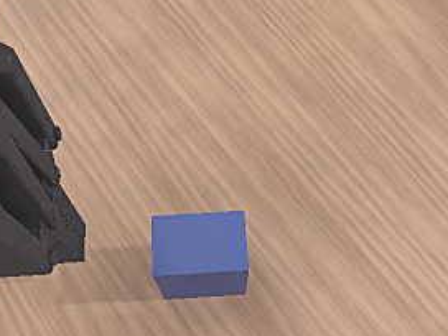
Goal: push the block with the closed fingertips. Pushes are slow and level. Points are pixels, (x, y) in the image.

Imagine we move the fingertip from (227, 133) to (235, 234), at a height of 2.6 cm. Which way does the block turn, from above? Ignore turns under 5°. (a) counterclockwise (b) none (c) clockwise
c
